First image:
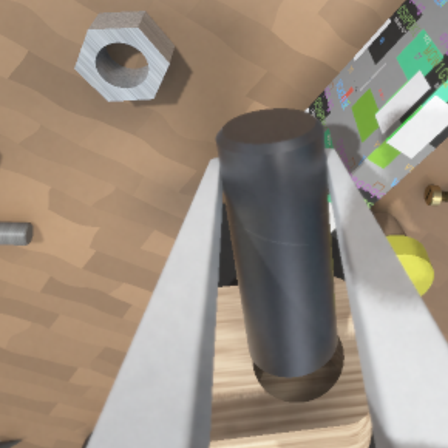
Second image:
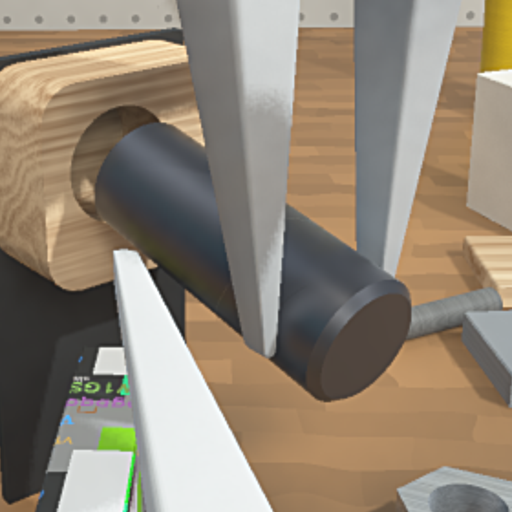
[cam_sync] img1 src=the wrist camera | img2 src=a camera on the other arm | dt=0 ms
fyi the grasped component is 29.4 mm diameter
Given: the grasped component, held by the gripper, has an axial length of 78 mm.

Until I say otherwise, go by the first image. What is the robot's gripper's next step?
Swing the grasped component's back end 13° closer to the camera, pivoting on its tip. Move the grasped component 1.2 mm right and 0.9 mm closer to the camera. Then guide it straight in.

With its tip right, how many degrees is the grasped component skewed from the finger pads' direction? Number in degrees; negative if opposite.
1
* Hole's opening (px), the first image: [298, 355]
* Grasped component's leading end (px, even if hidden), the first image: [293, 343]
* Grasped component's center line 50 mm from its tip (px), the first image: [279, 213]
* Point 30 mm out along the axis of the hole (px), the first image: [294, 299]
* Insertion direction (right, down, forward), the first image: [0.03, 0.82, 0.57]
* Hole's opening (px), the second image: [121, 164]
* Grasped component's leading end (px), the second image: [138, 172]
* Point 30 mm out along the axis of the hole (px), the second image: [196, 196]
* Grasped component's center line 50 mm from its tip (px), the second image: [273, 275]
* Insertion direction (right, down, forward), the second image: [-0.57, -0.26, 0.78]
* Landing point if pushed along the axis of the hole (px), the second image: [125, 167]
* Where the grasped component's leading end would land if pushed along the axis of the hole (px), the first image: [294, 353]
